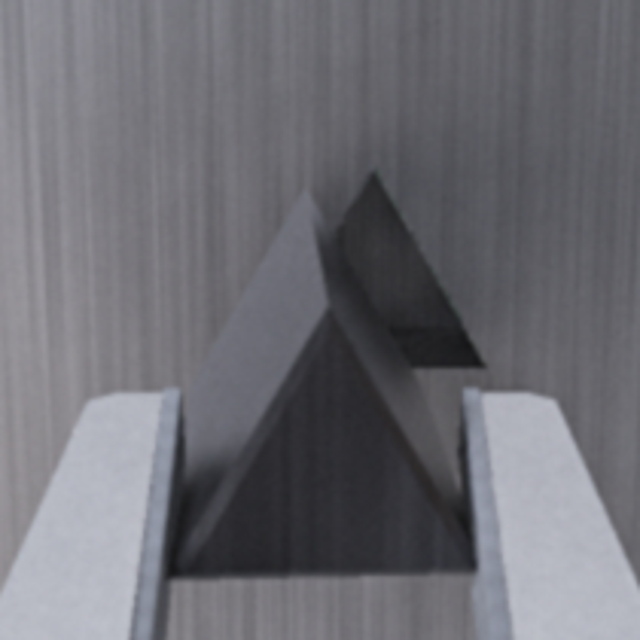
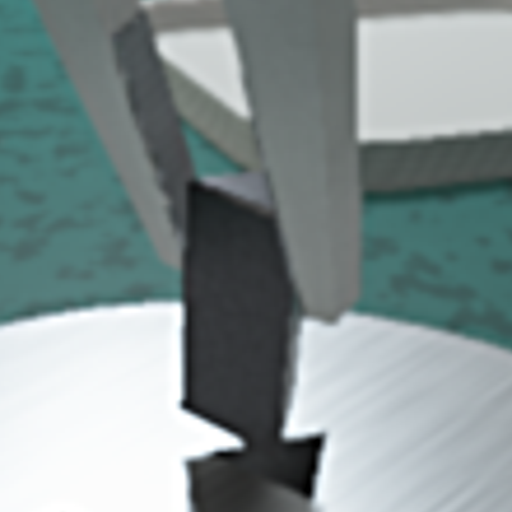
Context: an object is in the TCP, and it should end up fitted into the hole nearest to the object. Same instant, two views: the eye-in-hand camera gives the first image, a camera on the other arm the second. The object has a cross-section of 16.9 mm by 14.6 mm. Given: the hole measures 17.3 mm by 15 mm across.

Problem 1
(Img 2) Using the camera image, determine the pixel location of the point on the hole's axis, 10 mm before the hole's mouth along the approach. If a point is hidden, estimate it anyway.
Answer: (287, 392)

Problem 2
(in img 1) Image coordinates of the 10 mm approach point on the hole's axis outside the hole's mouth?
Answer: (378, 334)

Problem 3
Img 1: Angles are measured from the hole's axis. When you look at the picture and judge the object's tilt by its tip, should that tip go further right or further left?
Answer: The tip should go further right.

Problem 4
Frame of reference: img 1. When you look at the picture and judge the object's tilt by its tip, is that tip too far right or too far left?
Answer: The tip is too far left.

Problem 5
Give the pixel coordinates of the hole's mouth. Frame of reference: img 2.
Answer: (281, 459)

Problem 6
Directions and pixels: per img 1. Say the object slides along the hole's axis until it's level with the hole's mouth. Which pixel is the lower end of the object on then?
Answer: (305, 309)

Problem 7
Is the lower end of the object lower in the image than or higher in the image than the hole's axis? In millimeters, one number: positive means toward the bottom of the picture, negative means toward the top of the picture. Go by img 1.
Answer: 0.4

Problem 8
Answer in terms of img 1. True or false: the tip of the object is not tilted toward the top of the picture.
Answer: False

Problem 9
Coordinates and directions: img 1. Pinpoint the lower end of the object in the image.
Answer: (305, 319)

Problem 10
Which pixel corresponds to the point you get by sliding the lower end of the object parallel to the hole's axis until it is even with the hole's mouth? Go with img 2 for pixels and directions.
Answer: (249, 447)

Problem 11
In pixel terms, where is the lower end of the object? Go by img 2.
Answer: (250, 424)

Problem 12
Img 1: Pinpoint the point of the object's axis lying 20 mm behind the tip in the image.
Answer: (316, 409)

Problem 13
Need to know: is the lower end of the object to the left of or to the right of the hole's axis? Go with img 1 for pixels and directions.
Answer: left

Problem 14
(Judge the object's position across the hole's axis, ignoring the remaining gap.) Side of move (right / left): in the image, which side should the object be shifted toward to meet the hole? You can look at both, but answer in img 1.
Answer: Right

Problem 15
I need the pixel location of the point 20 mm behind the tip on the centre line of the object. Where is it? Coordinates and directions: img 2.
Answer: (260, 288)

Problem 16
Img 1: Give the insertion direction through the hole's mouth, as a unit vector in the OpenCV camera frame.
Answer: [-0.02, -0.22, 0.97]

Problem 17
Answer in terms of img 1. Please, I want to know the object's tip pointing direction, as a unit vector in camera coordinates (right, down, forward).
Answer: [-0.06, -0.28, 0.96]

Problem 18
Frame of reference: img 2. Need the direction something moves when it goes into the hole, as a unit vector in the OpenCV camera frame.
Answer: [-0.03, 0.85, 0.52]

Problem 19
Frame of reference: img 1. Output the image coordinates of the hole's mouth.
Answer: (373, 304)
